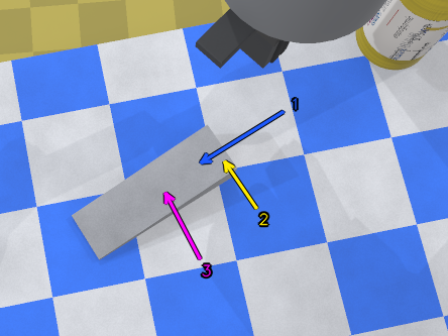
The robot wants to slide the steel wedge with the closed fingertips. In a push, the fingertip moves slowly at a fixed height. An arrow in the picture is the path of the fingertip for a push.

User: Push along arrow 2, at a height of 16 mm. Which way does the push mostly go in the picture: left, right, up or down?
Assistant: up

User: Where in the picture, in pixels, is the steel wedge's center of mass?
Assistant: (169, 183)

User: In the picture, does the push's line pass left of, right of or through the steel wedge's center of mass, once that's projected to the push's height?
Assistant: Right of it

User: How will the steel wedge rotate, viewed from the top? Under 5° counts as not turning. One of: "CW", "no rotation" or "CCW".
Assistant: CCW
